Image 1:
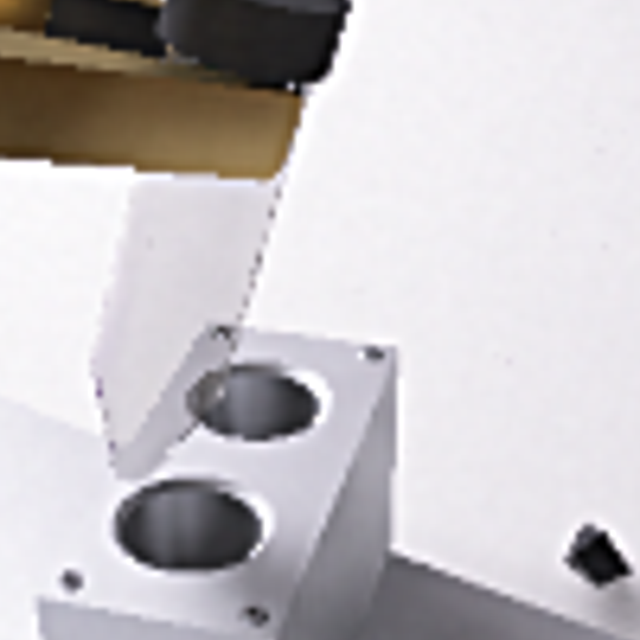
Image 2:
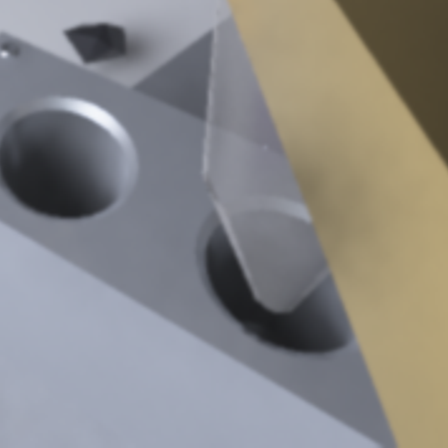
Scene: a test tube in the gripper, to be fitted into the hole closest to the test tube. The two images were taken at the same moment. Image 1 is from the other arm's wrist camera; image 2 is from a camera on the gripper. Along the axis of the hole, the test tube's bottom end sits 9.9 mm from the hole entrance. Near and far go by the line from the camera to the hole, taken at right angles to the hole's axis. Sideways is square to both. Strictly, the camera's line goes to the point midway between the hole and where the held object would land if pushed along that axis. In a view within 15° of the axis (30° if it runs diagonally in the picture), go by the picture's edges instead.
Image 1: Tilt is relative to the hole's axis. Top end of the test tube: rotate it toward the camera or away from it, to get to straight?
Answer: Toward
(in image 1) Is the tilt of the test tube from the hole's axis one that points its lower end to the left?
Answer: yes
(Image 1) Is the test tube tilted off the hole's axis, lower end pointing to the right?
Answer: no
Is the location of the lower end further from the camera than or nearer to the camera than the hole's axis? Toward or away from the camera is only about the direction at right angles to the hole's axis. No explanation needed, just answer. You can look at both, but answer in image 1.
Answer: further
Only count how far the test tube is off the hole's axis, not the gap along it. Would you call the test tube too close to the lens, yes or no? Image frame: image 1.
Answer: No
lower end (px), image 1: [131, 474]
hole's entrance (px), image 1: [191, 522]
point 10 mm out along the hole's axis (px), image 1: [189, 483]
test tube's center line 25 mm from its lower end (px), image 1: [158, 370]
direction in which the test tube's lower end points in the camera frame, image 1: [-0.27, 0.88, 0.39]
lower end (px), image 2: [274, 296]
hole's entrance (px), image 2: [285, 271]
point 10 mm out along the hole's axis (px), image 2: [294, 242]
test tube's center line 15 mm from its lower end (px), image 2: [282, 230]
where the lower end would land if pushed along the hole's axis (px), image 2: [266, 324]
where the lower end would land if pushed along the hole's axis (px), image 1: [133, 513]
